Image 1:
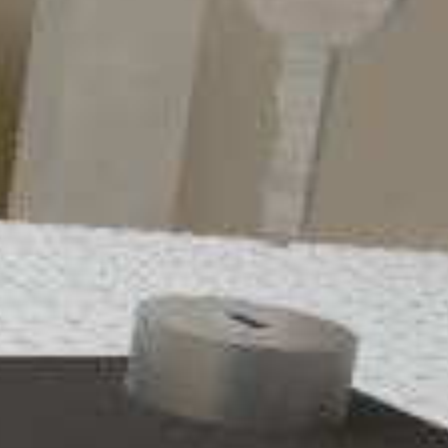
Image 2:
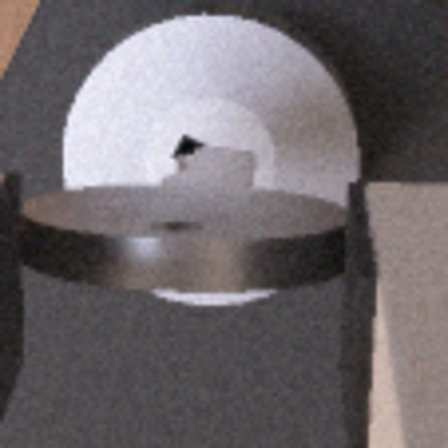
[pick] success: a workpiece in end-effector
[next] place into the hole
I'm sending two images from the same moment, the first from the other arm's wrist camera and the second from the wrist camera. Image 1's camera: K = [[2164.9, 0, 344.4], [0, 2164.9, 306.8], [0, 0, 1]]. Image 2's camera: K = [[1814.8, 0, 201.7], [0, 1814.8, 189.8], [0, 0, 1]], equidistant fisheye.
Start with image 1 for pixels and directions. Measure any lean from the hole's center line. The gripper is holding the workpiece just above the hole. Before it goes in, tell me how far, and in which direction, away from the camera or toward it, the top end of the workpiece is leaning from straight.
4 degrees, away from the camera
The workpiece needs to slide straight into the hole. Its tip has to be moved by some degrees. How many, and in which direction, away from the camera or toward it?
4 degrees, away from the camera.
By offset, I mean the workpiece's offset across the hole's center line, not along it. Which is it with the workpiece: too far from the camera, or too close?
Too far from the camera, 1.6 mm.
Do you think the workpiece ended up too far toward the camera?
No
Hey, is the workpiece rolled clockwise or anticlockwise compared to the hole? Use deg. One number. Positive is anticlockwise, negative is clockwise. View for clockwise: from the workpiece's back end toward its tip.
26
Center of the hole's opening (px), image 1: [247, 321]
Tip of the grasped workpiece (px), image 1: [276, 246]
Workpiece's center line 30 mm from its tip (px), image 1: [314, 20]
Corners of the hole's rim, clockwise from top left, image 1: [223, 314], [240, 314], [272, 328], [255, 328]
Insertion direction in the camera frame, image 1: [-0.16, 0.97, 0.18]
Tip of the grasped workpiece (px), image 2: [218, 160]
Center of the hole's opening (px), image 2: [210, 162]
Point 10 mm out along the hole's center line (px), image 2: [204, 184]
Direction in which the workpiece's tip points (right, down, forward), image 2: [0.07, -0.16, 0.99]
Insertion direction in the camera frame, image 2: [0.05, -0.22, 0.97]
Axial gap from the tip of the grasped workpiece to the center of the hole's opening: 10.2 mm
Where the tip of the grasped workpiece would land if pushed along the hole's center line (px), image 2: [222, 139]
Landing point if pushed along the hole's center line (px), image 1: [264, 321]
